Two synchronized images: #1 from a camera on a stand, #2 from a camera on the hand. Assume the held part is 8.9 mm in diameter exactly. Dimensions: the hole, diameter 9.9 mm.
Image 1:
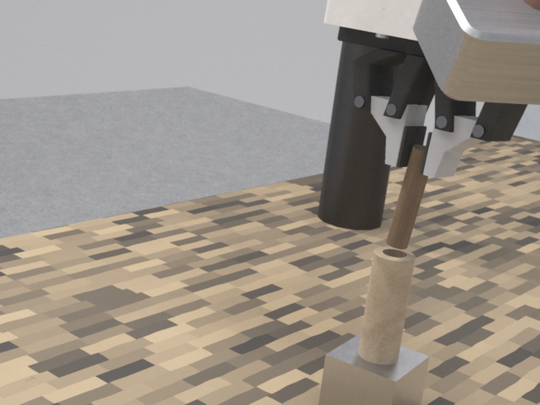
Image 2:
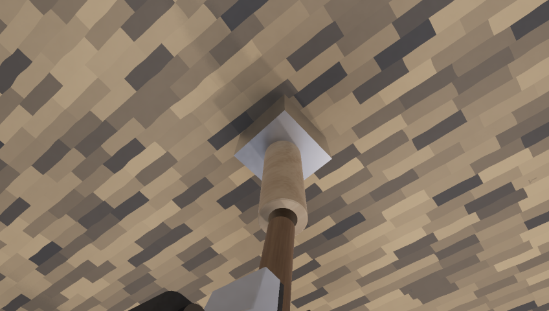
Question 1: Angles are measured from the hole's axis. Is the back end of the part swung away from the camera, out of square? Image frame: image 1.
No
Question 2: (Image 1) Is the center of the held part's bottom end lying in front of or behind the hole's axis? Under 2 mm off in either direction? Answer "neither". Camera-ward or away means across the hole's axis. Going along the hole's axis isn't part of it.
neither
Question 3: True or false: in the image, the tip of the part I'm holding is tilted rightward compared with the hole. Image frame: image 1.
False
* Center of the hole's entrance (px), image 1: (394, 253)
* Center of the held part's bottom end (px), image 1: (396, 244)
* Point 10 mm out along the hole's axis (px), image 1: (398, 229)
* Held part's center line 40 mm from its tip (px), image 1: (423, 152)
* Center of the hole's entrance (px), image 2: (282, 219)
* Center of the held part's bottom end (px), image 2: (281, 228)
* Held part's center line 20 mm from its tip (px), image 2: (275, 271)
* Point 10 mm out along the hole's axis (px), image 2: (282, 240)
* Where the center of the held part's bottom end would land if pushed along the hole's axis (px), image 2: (281, 221)
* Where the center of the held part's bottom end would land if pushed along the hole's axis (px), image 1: (395, 252)
